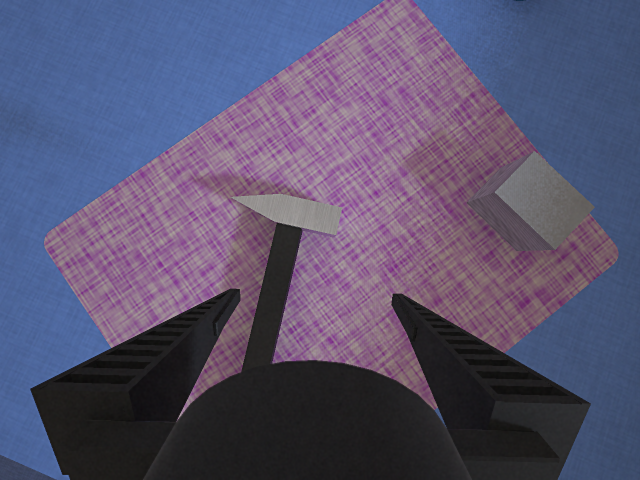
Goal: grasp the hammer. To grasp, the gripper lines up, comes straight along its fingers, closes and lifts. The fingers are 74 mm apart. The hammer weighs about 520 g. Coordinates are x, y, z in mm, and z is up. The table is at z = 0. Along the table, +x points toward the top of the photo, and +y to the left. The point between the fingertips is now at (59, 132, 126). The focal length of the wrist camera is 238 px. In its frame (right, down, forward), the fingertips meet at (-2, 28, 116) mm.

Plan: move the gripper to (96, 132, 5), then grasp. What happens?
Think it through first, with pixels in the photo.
Open fingertips: (280, 238) and (353, 240)
Their height above the table: 5 mm
Way in: a finger hits the hammer at (275, 245).
Answer: A finger hits the hammer on the way in.

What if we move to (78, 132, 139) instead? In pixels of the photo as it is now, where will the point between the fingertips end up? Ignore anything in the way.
(316, 257)

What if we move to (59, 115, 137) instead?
(354, 300)
